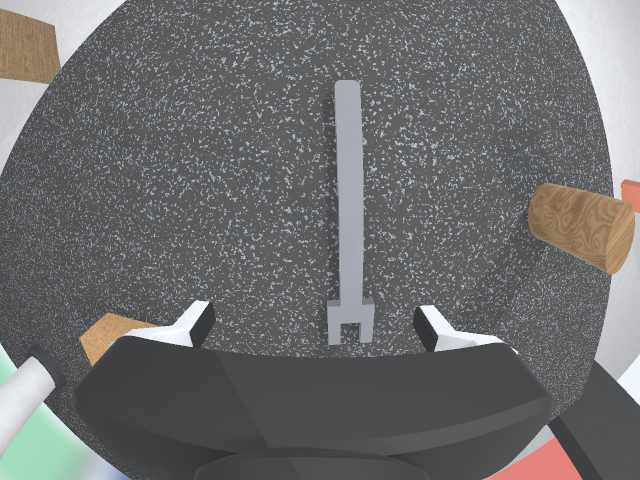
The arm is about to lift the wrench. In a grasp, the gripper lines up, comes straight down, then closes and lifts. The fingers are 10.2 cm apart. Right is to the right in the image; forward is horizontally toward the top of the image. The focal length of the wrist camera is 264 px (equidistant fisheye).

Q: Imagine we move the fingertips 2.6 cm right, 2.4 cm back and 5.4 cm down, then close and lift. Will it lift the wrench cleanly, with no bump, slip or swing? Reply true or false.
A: true
